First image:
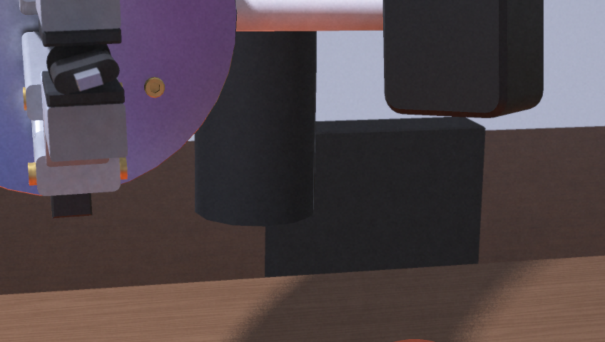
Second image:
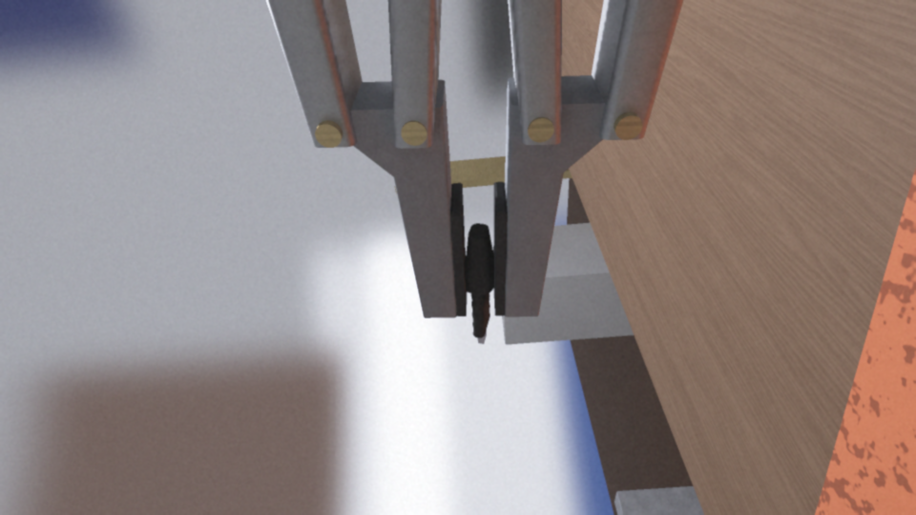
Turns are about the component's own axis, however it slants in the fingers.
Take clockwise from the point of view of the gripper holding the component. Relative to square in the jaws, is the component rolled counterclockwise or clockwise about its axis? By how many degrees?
13.7° clockwise
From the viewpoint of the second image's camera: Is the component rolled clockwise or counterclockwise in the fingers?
Clockwise
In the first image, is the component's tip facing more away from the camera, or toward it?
Toward
